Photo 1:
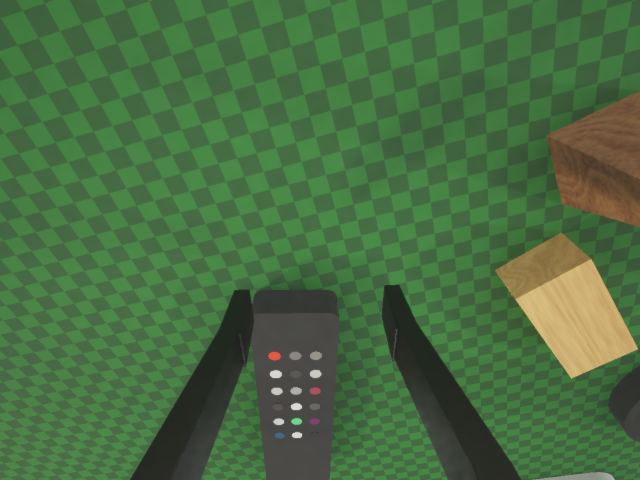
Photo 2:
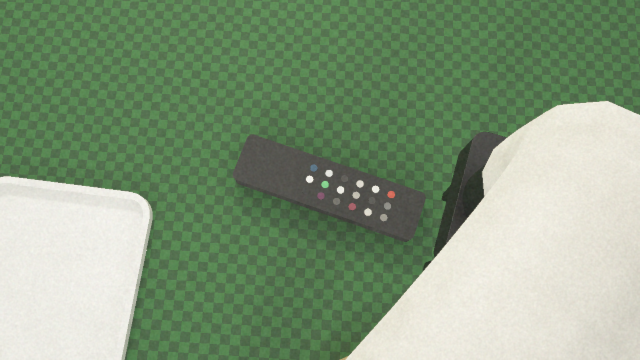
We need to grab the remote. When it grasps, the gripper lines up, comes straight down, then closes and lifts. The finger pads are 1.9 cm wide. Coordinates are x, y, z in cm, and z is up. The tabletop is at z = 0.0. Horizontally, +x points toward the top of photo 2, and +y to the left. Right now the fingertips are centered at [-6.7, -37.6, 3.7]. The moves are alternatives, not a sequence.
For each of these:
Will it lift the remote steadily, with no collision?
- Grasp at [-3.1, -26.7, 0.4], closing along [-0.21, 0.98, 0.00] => No.
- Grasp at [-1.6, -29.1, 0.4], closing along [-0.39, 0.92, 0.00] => No.
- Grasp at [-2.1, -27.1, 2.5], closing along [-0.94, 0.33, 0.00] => No.
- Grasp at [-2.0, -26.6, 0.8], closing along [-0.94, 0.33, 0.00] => Yes.
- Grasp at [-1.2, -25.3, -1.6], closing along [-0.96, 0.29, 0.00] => No.
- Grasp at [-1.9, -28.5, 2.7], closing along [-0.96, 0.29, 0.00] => No.
